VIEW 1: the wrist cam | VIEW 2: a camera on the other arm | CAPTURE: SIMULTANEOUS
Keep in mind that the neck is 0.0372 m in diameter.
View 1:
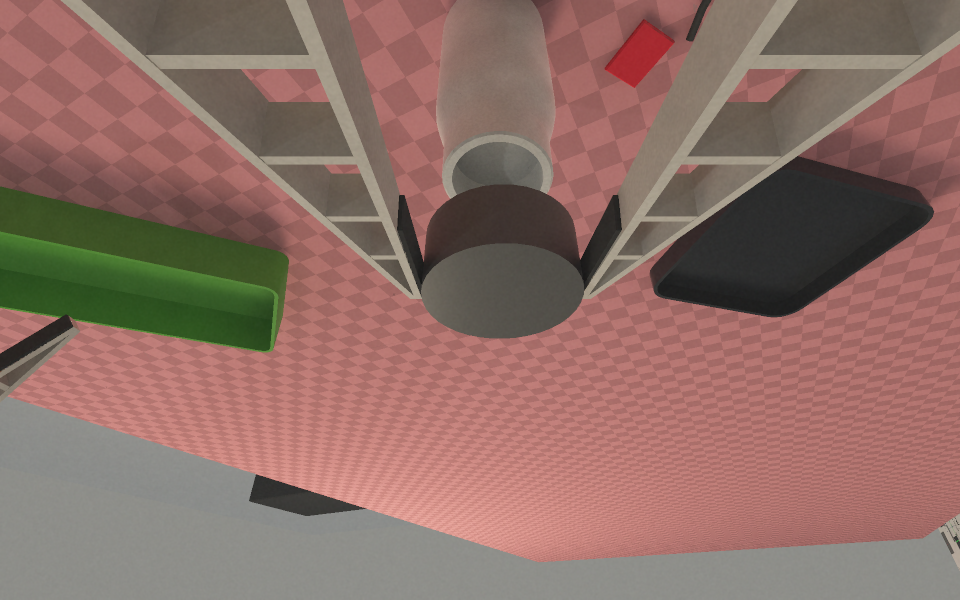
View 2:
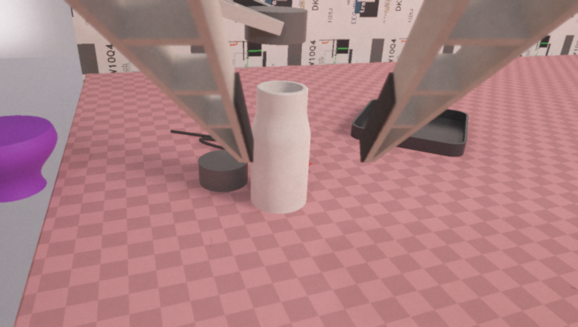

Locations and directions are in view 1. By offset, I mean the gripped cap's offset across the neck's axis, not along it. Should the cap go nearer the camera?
No

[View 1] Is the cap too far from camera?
No

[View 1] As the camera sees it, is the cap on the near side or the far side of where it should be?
the near side
